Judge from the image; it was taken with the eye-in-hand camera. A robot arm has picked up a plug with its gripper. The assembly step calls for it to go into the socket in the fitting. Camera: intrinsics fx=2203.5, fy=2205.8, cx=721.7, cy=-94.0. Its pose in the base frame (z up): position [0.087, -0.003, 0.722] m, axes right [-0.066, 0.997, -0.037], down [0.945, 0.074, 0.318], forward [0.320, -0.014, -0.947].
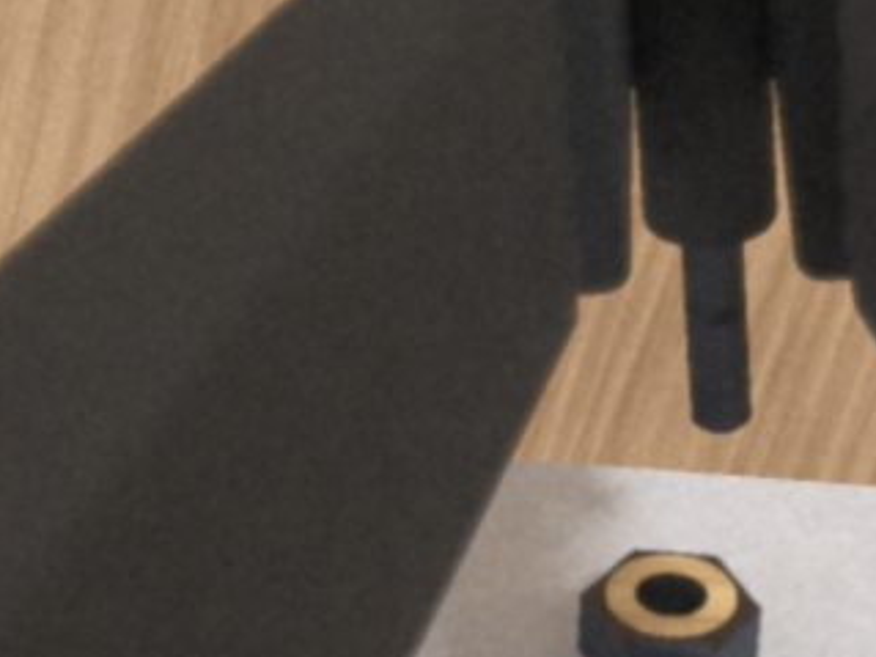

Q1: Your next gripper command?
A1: Tilt the plug's tail end 6° right and 6° farther from the camera, pivoting on its tip. Shift the plug 2 mm left and 5 mm closer to the camera. Then slide it straight in.

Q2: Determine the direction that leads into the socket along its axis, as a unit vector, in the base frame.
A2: [1.00, 0.00, 0.00]

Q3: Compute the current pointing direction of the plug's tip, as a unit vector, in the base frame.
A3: [0.99, 0.11, -0.10]

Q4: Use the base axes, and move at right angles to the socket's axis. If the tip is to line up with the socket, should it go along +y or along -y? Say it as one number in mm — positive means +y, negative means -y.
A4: -2
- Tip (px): [721, 421]
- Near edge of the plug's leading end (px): [721, 434]
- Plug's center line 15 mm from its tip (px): [709, 195]
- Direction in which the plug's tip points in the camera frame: [0.04, 0.91, 0.41]
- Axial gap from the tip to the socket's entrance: 9 mm
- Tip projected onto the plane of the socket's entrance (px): [712, 548]
